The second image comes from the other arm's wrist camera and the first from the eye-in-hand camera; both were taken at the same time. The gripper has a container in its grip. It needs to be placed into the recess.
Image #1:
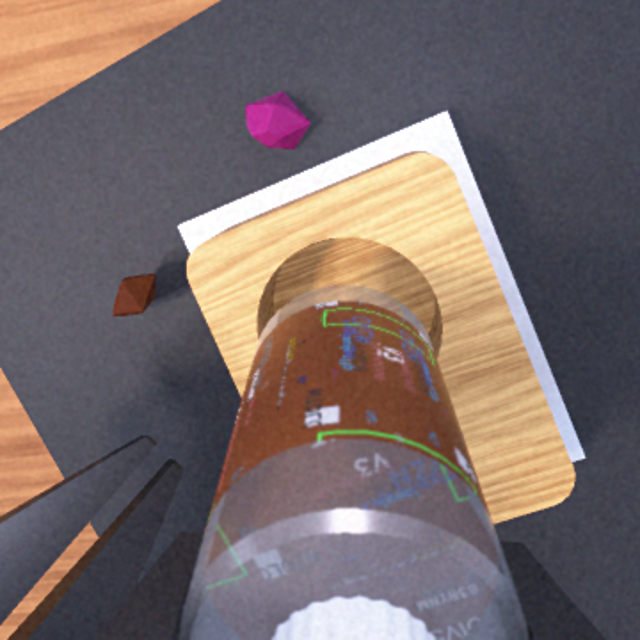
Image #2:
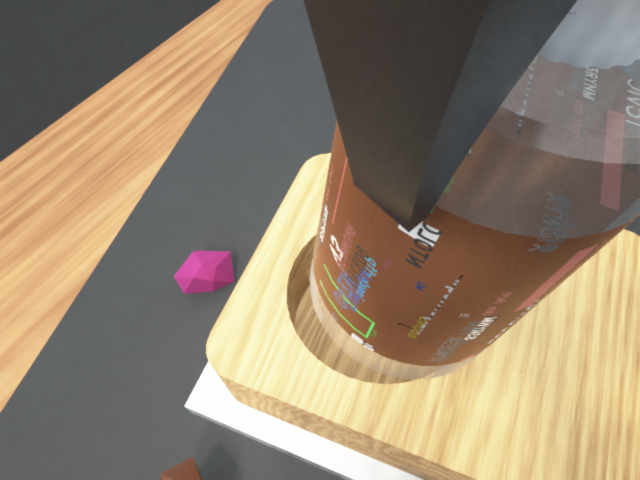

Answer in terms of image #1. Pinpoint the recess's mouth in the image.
(347, 328)

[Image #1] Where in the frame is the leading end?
(344, 365)

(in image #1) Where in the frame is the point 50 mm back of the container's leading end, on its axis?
(347, 484)

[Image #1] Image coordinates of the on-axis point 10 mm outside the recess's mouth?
(345, 339)

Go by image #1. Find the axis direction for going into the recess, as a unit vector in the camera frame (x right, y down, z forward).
[0.11, -0.14, 0.98]

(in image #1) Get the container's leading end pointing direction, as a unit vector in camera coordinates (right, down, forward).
[0.02, -0.26, 0.97]

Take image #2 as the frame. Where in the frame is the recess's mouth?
(380, 289)

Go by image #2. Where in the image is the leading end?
(402, 287)

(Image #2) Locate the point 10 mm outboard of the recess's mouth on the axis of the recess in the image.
(382, 274)

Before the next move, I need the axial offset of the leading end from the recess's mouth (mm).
12 mm

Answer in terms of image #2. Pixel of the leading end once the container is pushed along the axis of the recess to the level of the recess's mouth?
(399, 305)

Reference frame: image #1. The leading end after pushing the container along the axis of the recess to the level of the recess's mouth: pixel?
(346, 351)

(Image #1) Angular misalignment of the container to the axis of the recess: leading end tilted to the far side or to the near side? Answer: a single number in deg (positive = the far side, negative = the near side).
-6.0

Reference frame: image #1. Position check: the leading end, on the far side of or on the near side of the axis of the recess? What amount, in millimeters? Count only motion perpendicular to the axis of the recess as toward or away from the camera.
Far side, 8 mm

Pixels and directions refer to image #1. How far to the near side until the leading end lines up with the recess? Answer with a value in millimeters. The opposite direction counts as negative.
8

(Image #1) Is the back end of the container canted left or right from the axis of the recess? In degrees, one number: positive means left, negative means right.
-6.3

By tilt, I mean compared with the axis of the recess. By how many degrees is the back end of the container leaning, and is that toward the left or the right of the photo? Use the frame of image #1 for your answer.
6.3°, toward the right.
